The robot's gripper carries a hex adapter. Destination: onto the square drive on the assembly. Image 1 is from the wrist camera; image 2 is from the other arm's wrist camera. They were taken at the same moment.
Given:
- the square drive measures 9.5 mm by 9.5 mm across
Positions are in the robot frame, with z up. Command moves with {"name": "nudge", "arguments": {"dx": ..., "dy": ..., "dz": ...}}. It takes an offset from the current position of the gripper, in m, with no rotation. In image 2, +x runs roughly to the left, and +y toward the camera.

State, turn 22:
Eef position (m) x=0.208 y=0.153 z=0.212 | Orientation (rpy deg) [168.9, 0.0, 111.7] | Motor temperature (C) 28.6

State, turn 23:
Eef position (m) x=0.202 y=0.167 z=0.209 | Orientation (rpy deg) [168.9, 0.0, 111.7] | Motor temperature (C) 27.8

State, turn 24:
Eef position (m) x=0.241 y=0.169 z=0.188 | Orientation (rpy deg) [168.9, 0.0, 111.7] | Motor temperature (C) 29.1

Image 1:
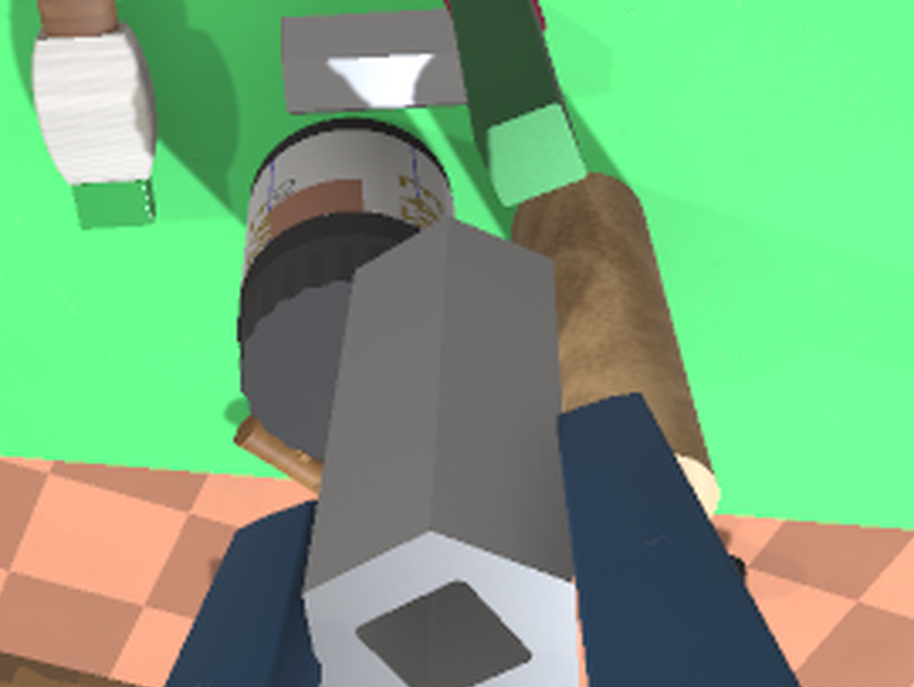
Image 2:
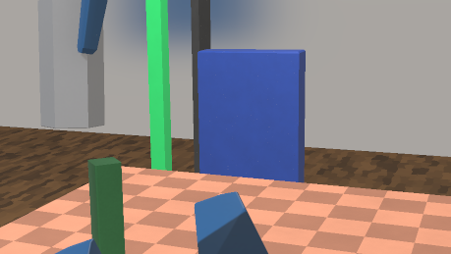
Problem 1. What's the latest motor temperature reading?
29.1 C

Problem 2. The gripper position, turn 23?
x=0.202 y=0.167 z=0.209
